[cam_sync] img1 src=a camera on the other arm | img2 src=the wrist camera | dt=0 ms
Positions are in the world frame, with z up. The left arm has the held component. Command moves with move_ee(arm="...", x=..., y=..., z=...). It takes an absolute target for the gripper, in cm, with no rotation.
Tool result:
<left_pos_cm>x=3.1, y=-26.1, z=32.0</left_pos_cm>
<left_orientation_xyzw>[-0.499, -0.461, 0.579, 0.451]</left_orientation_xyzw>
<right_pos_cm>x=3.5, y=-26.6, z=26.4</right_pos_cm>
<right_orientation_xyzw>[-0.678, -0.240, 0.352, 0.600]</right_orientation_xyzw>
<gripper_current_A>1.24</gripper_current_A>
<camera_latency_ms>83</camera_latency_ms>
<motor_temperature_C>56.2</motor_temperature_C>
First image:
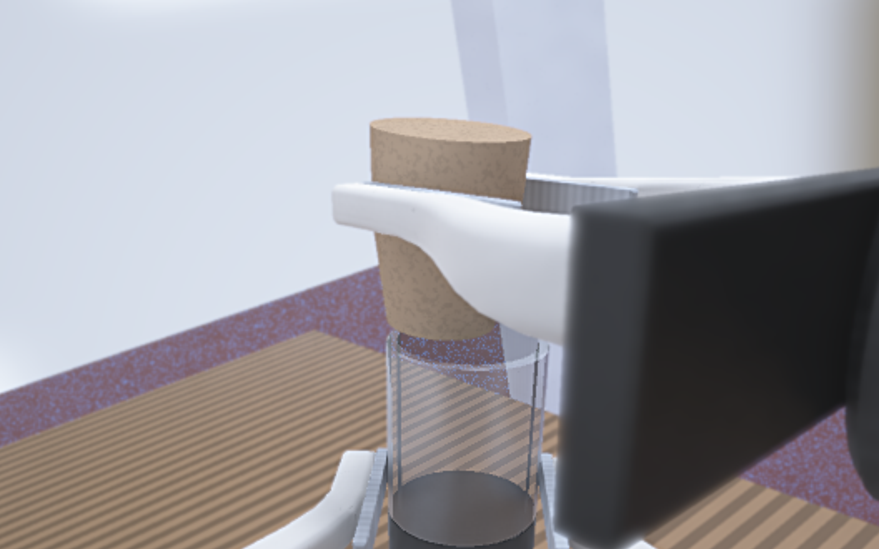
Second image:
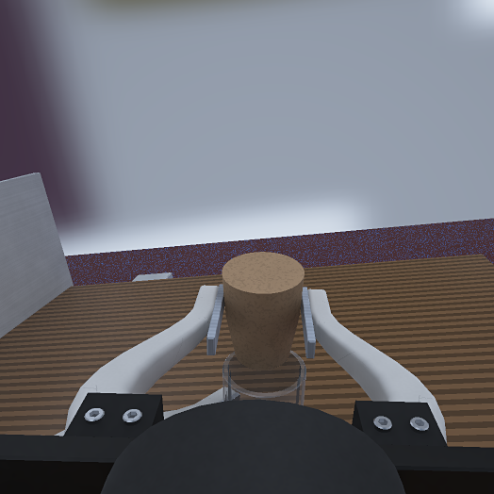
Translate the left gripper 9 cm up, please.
move_ee(arm="left", x=3.1, y=-26.1, z=41.0)
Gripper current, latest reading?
1.24 A
